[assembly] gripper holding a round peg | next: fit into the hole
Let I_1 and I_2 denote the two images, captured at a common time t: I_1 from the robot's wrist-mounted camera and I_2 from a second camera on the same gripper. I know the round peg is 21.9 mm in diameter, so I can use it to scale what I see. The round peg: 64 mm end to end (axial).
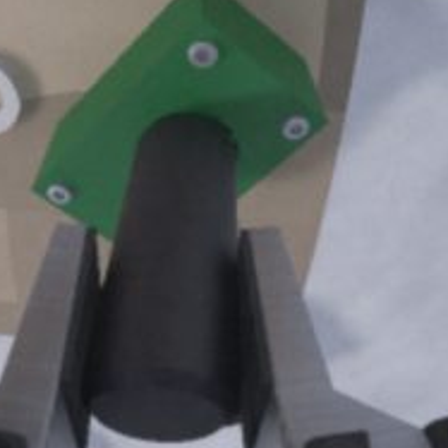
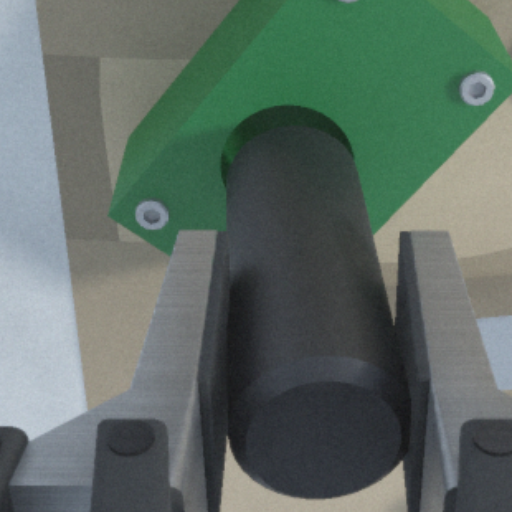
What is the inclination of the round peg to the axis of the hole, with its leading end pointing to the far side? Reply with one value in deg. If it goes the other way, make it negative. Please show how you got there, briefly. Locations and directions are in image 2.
If it were straight, the round peg would be seen about 28° from end-on
It's seen about 28° from end-on
Its back end leans 28 - 28 = 0°
=> 0
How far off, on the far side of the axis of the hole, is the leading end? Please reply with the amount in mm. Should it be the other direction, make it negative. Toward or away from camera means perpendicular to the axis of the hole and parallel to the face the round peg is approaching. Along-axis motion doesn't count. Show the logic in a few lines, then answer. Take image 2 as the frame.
Image 2: leading end at (292, 180), hole at (287, 166)
Image 1: leading end at (185, 152), hole at (188, 153)
Let g be the gap along the axis, d the offset away from image 2's camera, and s the offset to the right in image 2
s ≈ 0.6 mm
In image 2 it looks 2.3 mm out along the axis: 0.45 g + 0.89 d = 2.3
In image 1 it looks -0.1 mm out along the axis: 0.6 g - 0.8 d + 0.02 s = -0.1
Solving: g = 1.9 mm, d = 1.6 mm
=> +1.6
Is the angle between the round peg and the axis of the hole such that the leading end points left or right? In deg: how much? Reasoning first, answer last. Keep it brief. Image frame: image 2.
Leading end at (292, 180)
50 mm back along its center line: (314, 367)
If it were straight, that would be at (300, 364)
The difference has a component of 14.1 px right
At about 7.96 px/mm, that's 14.1 / 7.96 = 1.8 mm
Its back end leans asin(1.8 / 50) = 2° that way, so its leading end points left
=> Left, 2°
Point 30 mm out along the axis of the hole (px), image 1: (185, 249)
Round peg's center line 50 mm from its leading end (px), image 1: (165, 340)
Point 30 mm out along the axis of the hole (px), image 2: (291, 262)
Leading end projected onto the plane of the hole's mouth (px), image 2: (291, 175)
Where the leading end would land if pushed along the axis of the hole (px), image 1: (185, 147)
